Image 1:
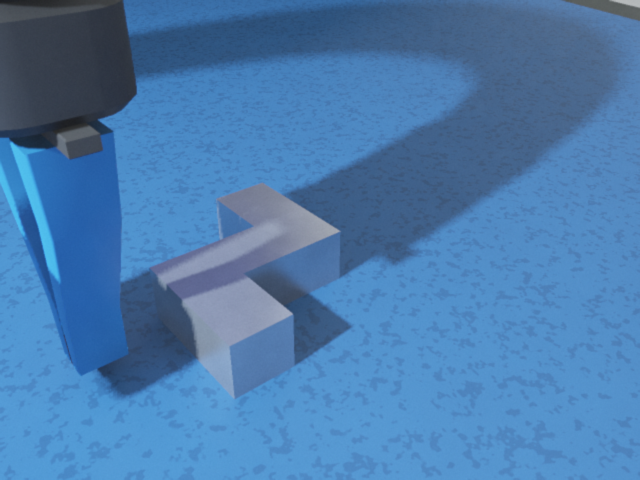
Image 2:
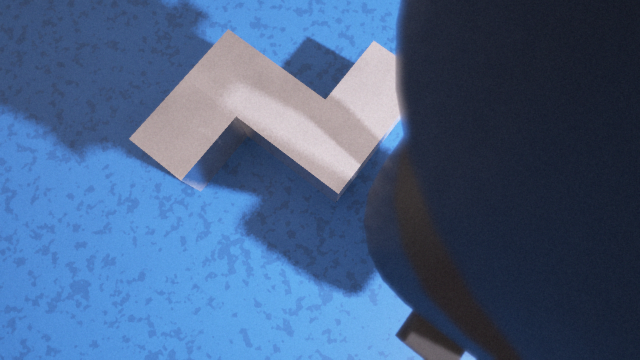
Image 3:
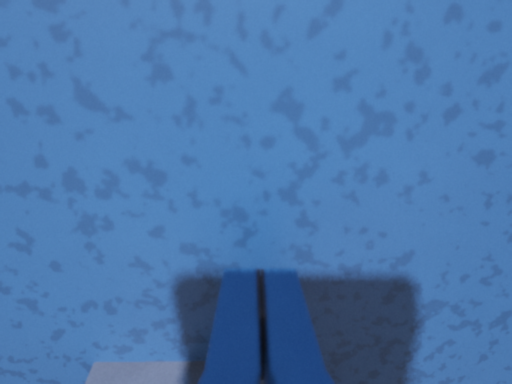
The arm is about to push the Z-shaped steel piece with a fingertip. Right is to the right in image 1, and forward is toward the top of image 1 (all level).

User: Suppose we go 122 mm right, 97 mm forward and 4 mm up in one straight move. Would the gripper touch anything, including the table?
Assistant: Yes
